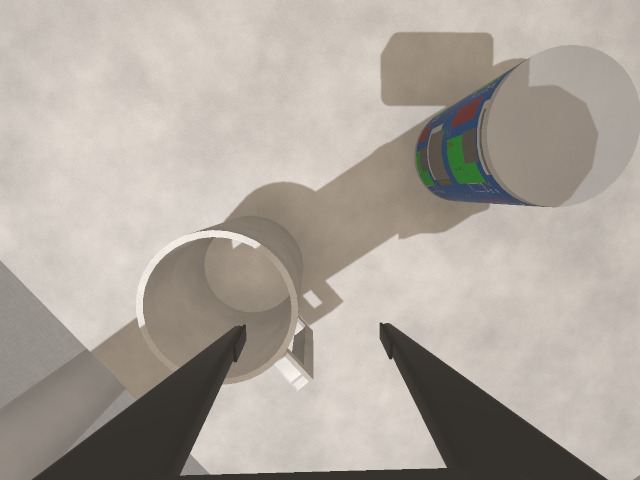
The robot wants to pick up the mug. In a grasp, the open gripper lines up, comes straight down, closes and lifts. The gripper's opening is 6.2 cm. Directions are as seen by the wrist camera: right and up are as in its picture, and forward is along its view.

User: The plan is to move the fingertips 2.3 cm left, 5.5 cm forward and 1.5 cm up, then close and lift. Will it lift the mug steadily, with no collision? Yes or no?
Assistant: Yes

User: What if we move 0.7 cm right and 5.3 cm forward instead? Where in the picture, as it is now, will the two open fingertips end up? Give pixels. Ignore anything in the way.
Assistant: (277, 308) and (375, 306)

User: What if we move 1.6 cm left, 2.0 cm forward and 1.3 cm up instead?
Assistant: (224, 296) and (341, 294)

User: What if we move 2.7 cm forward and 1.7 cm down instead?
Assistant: (257, 348) and (370, 346)

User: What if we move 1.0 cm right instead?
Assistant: (267, 332) and (400, 330)
